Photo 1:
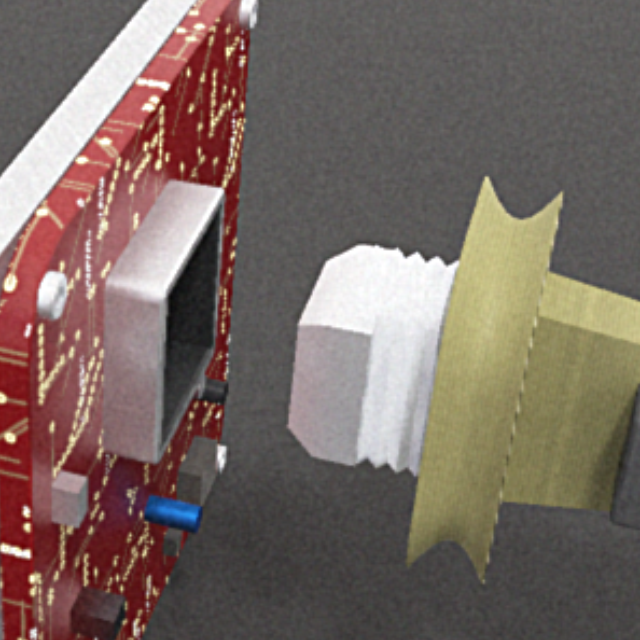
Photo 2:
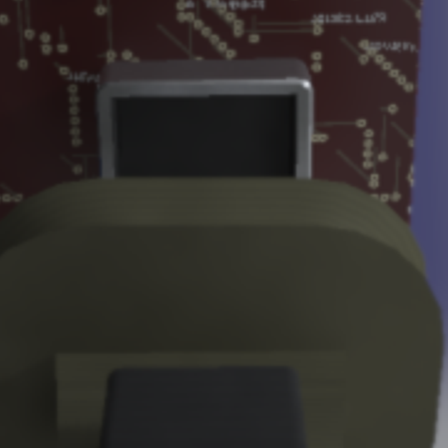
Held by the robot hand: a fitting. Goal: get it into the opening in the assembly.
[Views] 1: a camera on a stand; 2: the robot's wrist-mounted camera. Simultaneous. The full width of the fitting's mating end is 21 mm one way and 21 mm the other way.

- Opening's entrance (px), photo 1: (191, 325)
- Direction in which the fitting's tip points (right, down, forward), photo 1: [-0.94, -0.19, 0.29]
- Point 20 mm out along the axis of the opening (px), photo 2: (205, 255)
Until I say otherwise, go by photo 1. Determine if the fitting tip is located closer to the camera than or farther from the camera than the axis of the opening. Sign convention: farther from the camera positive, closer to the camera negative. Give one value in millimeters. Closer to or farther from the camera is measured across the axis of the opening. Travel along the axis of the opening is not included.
2
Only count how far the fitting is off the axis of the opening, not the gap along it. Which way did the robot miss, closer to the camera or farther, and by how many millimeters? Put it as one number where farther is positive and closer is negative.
+2 mm
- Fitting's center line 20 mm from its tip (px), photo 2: (202, 346)
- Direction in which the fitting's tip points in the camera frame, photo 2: [-0.05, -0.37, 0.93]
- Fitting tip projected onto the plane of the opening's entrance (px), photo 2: (203, 190)
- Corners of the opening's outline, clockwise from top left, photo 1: (220, 208), (211, 348), (162, 445), (168, 298)
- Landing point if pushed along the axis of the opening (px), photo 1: (195, 320)
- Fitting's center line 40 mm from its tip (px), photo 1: (614, 406)
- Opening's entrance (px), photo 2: (205, 178)
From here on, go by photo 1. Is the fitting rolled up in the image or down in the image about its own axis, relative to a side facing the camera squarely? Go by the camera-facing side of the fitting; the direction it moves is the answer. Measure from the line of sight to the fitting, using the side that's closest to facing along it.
Down
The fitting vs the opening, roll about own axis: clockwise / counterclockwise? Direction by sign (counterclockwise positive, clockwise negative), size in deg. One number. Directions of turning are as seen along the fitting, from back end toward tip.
-1.2
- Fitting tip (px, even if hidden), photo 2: (203, 250)
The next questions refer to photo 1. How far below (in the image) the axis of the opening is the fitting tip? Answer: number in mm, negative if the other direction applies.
-1
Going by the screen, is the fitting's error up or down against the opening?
The error is up on the screen.
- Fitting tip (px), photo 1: (307, 343)
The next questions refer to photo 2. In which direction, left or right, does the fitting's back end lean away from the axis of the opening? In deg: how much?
0.0 degrees
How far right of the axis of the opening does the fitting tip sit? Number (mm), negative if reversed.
0
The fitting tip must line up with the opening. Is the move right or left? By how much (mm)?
0 mm
